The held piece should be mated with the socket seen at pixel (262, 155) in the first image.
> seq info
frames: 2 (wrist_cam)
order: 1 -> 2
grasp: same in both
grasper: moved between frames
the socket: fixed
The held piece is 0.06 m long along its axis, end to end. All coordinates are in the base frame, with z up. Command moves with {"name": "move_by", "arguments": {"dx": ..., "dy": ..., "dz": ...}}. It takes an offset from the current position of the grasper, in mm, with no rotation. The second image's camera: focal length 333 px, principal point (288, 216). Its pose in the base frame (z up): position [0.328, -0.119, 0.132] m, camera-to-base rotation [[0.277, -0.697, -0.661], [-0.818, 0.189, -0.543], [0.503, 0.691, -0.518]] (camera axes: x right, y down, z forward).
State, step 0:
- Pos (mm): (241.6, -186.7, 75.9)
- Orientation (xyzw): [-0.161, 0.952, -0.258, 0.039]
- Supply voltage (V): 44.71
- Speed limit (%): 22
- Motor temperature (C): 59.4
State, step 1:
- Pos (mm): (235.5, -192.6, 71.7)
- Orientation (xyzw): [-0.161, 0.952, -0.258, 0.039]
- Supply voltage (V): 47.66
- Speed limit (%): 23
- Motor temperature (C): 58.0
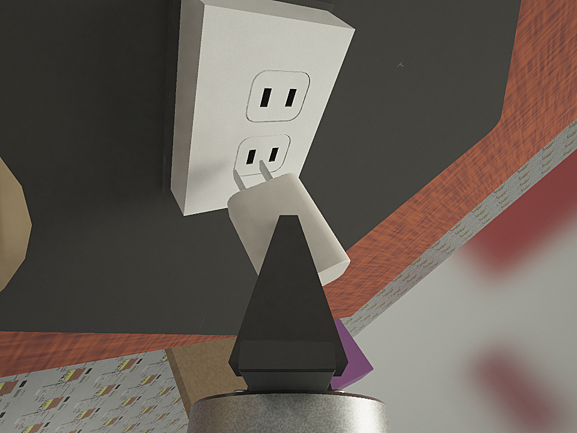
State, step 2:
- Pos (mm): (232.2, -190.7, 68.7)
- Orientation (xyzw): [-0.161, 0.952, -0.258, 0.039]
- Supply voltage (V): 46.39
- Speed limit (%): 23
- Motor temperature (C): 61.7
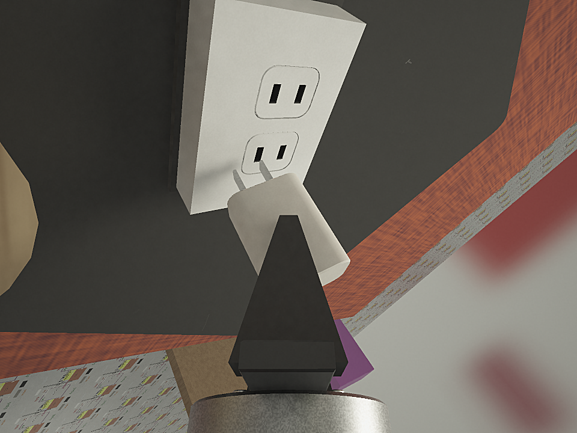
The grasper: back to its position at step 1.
{"name": "move_by", "arguments": {"dx": 3.3, "dy": -1.9, "dz": 3.0}}

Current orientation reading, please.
[-0.161, 0.952, -0.258, 0.039]

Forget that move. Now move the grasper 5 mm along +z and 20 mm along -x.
{"name": "move_by", "arguments": {"dx": -20.0, "dy": 0.0, "dz": 5.0}}
